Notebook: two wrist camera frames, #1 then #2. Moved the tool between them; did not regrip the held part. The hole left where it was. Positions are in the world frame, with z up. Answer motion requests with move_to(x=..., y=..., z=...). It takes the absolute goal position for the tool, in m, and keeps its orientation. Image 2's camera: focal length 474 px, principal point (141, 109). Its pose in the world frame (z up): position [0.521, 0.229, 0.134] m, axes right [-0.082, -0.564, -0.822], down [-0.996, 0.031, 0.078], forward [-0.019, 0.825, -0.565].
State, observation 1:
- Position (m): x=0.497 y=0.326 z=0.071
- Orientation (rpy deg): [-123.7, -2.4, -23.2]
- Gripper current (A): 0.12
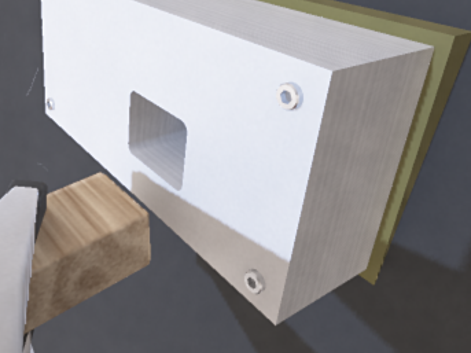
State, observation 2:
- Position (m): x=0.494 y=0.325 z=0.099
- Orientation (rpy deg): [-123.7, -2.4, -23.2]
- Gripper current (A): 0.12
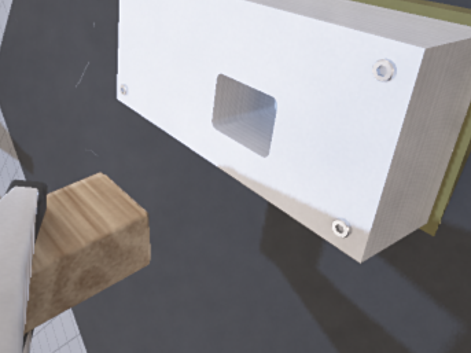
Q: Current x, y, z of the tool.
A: x=0.494 y=0.325 z=0.099
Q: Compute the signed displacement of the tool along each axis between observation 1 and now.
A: x=-0.003 y=-0.001 z=0.028
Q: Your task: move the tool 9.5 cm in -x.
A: move_to(x=0.399, y=0.325, z=0.099)
